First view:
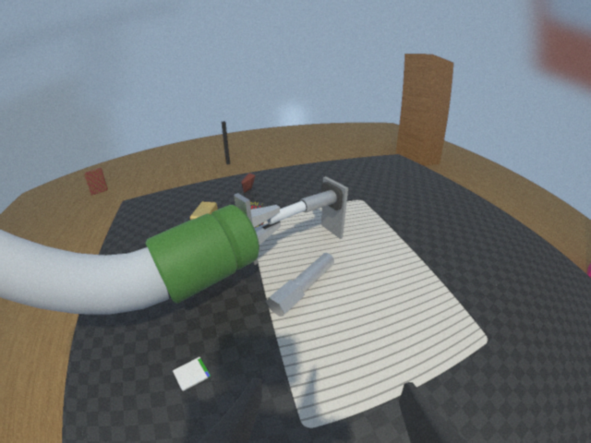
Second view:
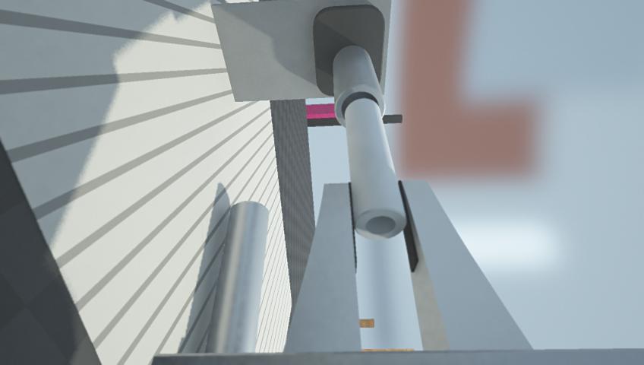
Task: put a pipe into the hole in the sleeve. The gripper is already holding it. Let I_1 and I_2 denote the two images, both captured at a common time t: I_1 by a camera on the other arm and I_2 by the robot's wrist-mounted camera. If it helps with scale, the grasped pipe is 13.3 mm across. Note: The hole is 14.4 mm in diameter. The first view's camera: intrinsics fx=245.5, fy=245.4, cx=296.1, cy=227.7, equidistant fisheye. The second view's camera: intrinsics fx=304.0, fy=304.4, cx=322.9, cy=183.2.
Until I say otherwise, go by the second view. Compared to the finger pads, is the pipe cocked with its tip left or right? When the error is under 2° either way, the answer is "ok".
ok
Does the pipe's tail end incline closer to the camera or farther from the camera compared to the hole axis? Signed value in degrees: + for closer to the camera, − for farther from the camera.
-4
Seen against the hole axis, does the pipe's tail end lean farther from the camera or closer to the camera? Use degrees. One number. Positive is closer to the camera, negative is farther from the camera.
-4
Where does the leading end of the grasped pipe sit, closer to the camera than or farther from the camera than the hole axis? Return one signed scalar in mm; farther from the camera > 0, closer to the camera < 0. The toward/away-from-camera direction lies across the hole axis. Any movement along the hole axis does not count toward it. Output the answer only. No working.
1.1
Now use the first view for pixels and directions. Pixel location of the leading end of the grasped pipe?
[302, 206]
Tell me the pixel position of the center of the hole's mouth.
[303, 205]
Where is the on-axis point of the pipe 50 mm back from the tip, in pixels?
[270, 218]
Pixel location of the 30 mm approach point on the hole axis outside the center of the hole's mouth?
[283, 212]
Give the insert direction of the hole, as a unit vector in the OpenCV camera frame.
[0.84, -0.31, 0.45]
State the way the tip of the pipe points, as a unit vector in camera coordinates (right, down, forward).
[0.79, -0.35, 0.50]
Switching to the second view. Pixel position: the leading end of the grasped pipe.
[362, 114]
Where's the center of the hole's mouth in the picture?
[360, 109]
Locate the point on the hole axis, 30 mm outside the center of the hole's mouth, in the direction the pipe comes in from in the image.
[368, 153]
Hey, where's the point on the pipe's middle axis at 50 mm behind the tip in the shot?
[379, 217]
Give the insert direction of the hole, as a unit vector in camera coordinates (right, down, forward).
[0.01, -0.64, 0.77]
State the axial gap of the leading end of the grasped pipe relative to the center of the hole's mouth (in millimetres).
2.1 mm
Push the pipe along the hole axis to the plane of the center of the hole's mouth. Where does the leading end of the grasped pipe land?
[361, 112]
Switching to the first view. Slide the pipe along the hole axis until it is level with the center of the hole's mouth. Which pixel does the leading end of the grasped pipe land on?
[304, 205]
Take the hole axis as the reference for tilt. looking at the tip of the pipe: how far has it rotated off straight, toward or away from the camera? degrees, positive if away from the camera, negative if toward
+4°
